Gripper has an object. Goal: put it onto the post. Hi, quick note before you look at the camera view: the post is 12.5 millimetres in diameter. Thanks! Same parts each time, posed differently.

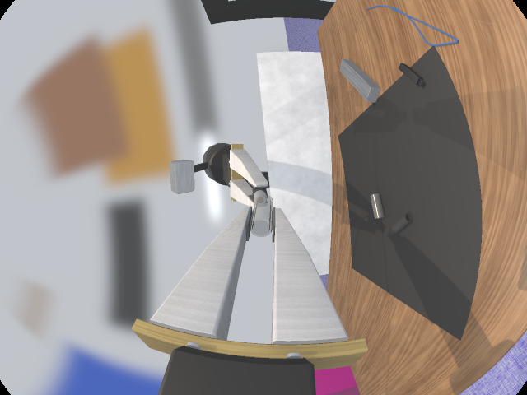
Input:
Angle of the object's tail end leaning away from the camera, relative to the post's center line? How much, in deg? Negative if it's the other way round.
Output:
7
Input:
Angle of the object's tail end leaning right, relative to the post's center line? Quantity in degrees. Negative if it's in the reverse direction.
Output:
-7
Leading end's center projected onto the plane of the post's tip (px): [263, 198]

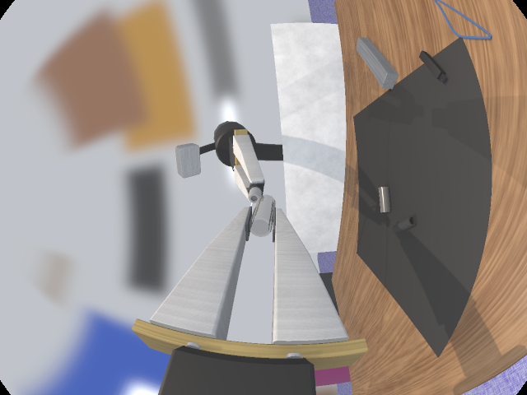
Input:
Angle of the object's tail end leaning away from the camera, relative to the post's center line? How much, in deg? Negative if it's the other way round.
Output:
-2
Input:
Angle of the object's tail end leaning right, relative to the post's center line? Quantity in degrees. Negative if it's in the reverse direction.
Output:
-4
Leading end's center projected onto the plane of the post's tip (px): [266, 196]

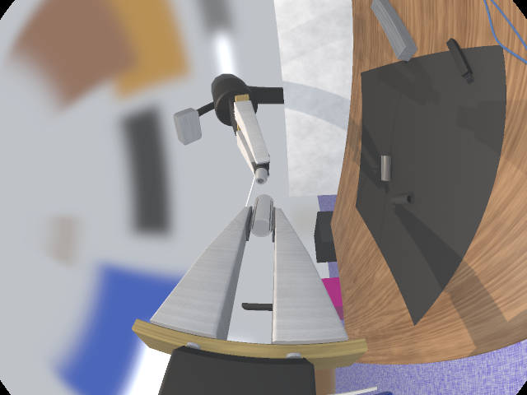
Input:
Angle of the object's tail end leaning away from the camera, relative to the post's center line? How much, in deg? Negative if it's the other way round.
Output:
-21
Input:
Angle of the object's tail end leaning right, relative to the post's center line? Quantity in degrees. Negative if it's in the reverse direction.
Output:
-2
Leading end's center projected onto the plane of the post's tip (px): [265, 181]

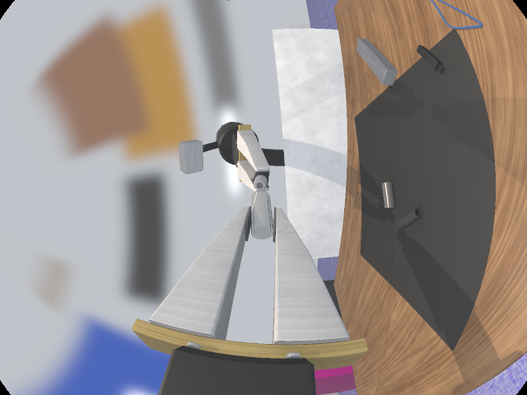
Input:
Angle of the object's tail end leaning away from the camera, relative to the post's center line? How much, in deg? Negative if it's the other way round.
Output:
14
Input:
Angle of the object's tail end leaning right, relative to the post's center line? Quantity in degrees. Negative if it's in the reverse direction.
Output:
9
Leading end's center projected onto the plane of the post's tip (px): [261, 190]

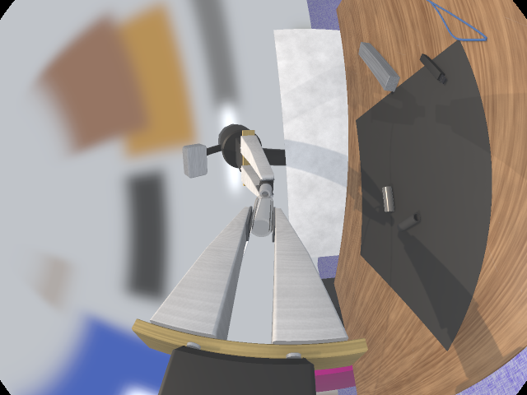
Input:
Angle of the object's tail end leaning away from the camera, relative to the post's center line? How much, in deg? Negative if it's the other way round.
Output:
0
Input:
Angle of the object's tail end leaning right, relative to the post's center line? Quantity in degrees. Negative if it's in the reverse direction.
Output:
0
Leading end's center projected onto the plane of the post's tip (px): [265, 194]

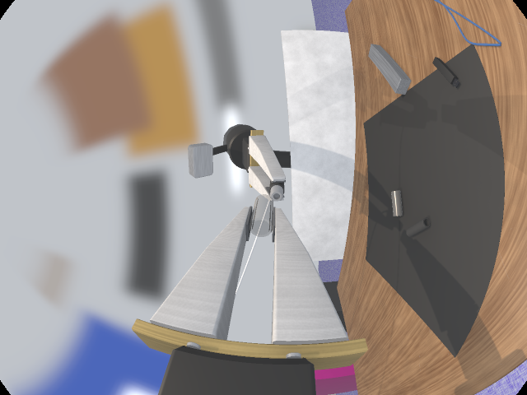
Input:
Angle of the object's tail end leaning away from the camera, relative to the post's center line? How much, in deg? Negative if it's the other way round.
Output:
1
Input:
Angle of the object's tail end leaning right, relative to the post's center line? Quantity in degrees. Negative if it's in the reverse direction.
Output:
1
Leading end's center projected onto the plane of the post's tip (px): [264, 197]

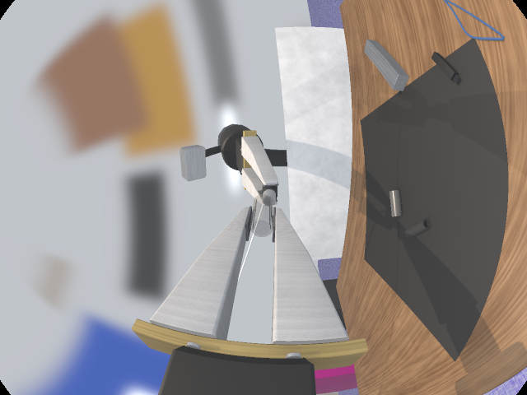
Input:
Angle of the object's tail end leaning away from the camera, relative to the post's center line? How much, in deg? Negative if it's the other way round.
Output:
0
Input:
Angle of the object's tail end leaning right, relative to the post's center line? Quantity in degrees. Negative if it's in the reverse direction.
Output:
2
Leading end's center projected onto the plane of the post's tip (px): [262, 202]

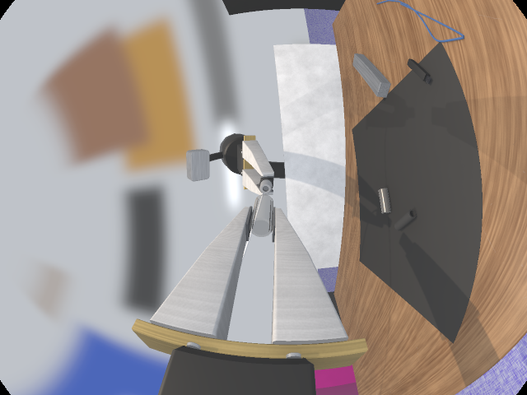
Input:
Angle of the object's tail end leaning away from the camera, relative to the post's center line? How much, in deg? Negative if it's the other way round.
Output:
5
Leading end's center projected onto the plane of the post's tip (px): [265, 191]
